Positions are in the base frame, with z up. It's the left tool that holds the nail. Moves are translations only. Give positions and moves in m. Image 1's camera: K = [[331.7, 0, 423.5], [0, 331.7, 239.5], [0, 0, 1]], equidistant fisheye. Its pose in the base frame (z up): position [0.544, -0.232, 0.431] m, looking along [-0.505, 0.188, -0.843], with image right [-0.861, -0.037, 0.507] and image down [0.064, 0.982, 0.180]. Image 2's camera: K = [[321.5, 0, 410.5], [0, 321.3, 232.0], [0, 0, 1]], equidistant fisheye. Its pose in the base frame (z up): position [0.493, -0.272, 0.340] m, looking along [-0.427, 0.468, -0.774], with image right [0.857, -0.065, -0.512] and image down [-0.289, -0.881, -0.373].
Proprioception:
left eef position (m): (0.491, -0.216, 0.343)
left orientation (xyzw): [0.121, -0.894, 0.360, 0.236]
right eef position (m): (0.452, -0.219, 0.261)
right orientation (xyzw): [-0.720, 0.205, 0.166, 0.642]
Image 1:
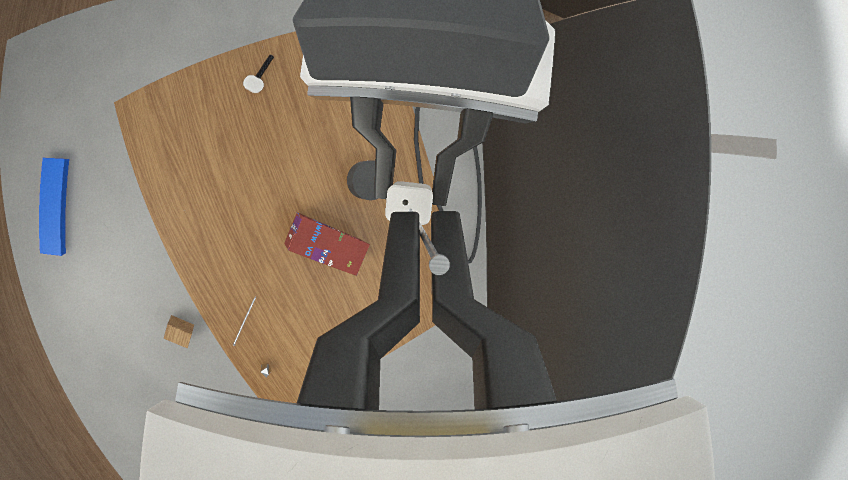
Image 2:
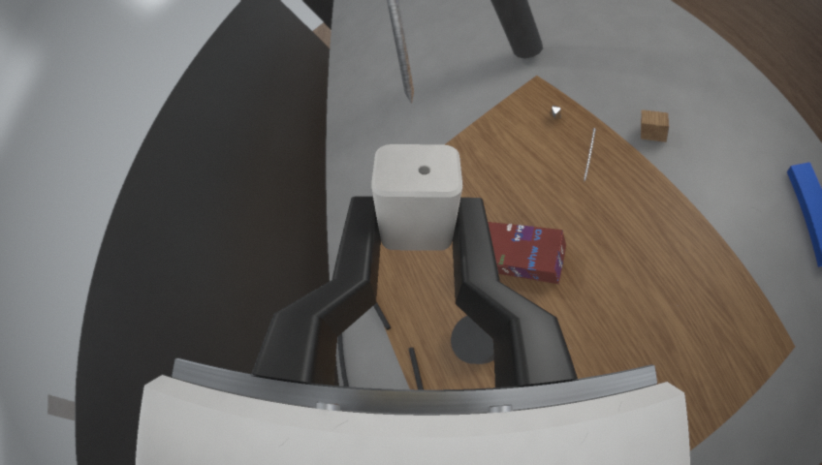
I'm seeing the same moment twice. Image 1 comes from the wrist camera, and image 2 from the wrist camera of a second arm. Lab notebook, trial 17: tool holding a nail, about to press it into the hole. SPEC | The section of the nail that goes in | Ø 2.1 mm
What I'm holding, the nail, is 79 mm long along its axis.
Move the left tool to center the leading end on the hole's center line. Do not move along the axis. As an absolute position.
(0.494, -0.216, 0.341)

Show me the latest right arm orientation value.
[-0.720, 0.205, 0.166, 0.642]
